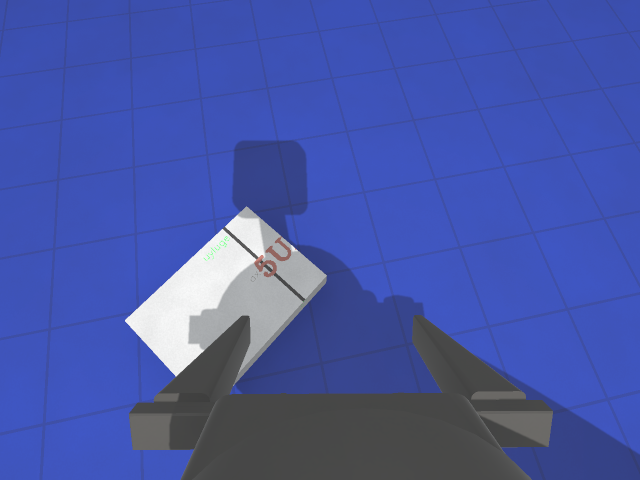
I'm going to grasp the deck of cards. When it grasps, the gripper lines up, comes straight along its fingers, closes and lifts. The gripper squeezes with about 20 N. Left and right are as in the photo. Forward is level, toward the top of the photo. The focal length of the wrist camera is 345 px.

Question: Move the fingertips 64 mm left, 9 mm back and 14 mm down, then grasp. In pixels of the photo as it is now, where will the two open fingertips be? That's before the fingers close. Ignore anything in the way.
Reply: [131, 349] and [285, 349]

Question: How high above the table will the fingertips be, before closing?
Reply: 10 mm

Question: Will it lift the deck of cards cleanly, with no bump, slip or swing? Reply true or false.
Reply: false
